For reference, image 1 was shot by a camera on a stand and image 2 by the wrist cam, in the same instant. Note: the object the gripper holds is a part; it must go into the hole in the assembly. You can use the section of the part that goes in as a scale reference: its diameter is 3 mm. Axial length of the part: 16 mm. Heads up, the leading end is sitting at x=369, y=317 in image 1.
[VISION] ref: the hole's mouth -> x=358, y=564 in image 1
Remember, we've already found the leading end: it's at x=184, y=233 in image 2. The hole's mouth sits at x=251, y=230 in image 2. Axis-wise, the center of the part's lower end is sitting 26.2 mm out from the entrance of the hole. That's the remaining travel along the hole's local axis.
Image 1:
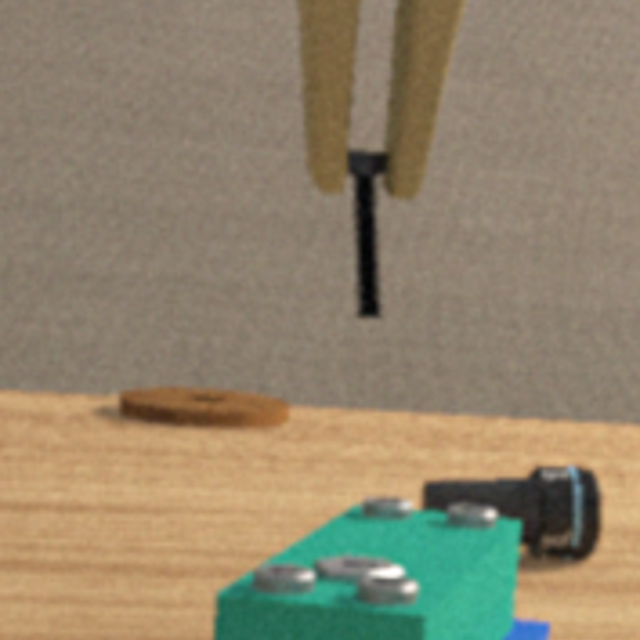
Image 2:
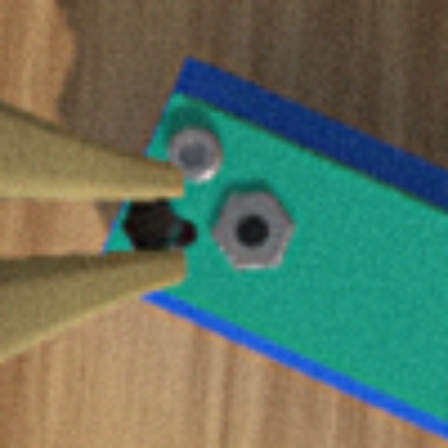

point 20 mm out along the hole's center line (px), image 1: x=365, y=376
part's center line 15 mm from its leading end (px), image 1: x=363, y=165
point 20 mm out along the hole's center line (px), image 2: x=209, y=233
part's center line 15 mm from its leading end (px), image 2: x=151, y=224
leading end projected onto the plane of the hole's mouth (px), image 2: x=243, y=230
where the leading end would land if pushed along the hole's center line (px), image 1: x=359, y=566
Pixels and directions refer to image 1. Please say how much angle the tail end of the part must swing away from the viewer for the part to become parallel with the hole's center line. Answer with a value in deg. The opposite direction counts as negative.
-2
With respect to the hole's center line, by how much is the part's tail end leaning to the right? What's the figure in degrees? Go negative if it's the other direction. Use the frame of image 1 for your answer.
-5
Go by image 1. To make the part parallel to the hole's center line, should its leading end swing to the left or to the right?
left
